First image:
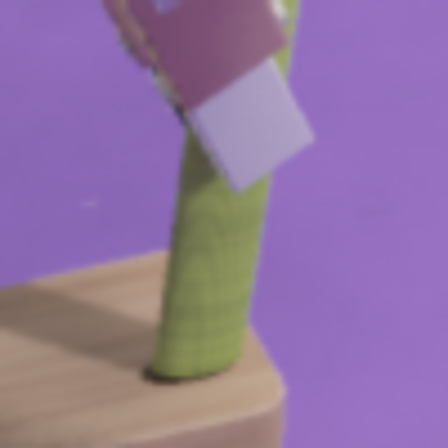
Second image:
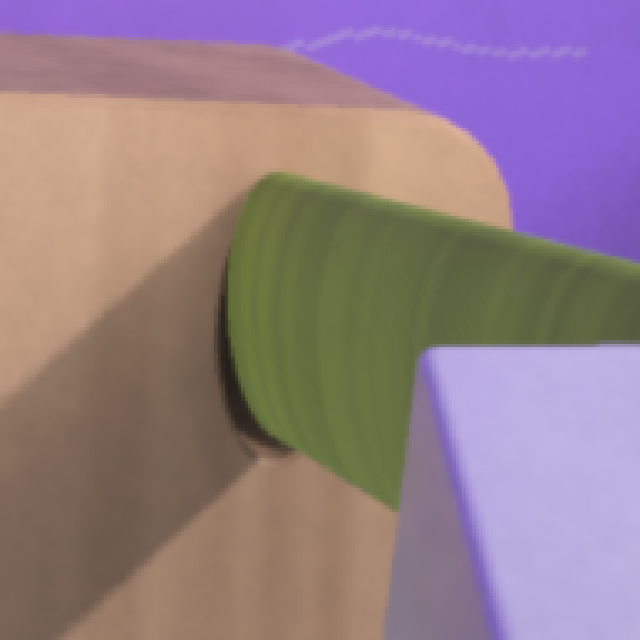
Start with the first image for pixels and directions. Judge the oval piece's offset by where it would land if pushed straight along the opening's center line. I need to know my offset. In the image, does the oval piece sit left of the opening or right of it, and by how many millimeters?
Right of it, 1.6 mm

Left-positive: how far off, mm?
-1.6 mm

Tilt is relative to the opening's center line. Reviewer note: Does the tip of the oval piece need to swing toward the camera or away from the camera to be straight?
The tip needs to swing 2.6° toward the camera.

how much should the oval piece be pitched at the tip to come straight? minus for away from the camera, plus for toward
+2.6°

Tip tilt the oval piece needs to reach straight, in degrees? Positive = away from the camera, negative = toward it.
-2.6°

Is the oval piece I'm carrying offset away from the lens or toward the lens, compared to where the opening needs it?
It's offset away from the lens.

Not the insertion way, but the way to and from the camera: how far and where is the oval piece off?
0.7 mm too far from the camera

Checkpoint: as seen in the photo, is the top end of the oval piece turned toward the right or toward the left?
right

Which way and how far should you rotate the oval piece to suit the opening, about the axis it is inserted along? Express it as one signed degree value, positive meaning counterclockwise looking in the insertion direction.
-3.5°
